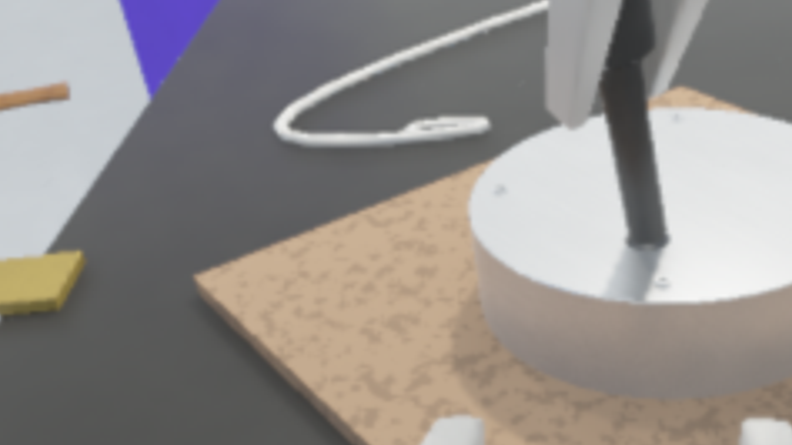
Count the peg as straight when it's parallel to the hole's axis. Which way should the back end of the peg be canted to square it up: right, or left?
It should be canted right.
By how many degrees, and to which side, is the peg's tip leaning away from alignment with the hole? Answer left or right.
7 degrees, right
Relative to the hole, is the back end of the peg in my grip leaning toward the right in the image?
No
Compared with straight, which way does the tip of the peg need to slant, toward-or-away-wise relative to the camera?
Toward the camera
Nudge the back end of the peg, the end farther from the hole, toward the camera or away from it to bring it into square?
Away from it
